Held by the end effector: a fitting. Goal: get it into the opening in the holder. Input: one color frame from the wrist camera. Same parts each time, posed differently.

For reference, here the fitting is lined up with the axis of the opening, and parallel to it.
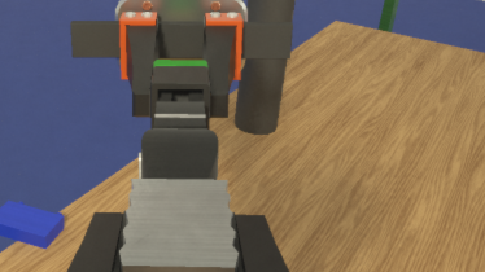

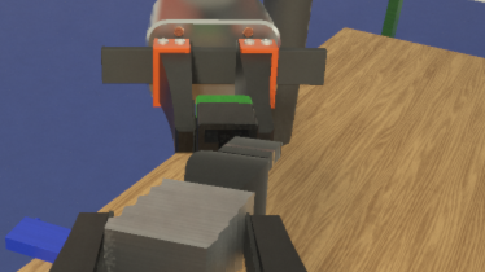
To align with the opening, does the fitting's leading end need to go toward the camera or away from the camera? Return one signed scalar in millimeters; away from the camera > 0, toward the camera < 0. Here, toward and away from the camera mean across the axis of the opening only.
-2.5
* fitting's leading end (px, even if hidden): (257, 161)
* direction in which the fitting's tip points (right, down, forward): [0.37, -0.18, 0.91]

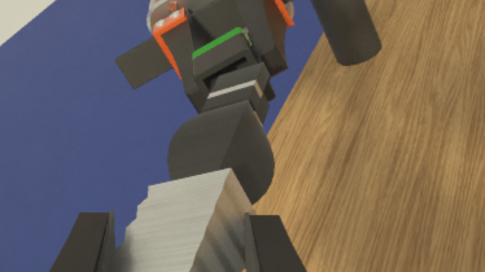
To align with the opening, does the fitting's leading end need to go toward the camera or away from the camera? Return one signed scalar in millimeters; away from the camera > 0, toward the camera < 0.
+1.3
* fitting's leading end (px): (251, 88)
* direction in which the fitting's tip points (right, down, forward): [0.33, -0.55, 0.77]

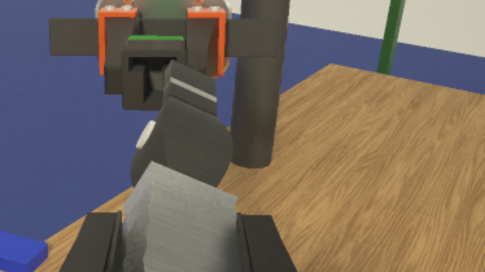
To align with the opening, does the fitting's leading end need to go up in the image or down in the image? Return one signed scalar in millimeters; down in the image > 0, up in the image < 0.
-1.2
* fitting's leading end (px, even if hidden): (182, 86)
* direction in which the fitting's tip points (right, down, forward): [0.04, -0.56, 0.83]

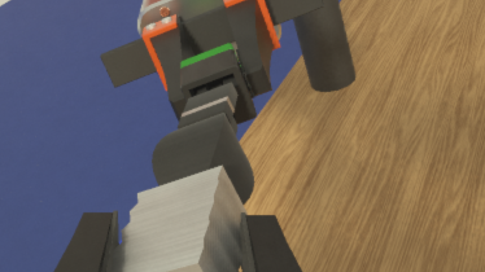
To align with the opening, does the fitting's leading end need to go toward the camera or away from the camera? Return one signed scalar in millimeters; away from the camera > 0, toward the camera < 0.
0.0
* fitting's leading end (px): (220, 109)
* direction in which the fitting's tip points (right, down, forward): [0.21, -0.45, 0.87]

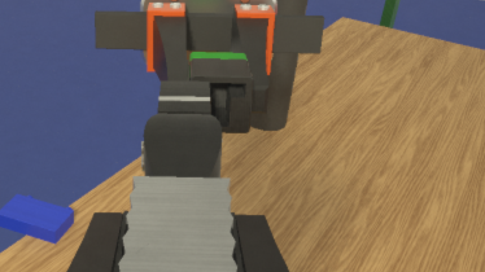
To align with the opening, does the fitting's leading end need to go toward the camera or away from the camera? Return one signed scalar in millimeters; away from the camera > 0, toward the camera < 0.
+3.9
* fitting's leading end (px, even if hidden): (185, 101)
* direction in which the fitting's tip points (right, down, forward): [0.05, -0.49, 0.87]

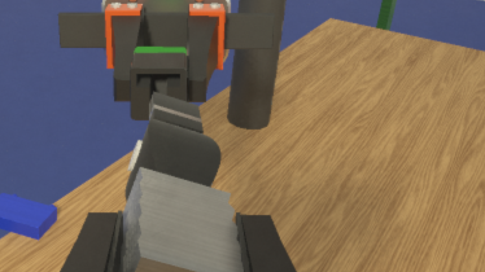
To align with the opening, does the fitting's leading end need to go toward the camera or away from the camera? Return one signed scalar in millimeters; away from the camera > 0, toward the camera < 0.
-0.4
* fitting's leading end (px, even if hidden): (168, 118)
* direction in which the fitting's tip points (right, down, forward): [-0.02, -0.40, 0.92]

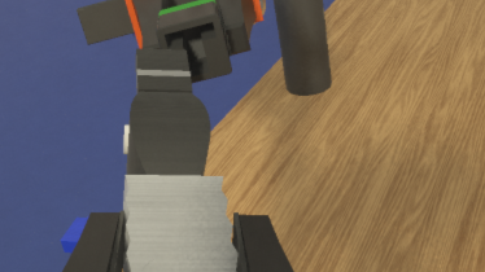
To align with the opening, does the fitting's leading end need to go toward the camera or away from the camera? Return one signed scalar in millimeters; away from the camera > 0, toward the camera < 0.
-4.4
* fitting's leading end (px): (159, 68)
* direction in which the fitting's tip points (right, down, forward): [-0.06, -0.64, 0.77]
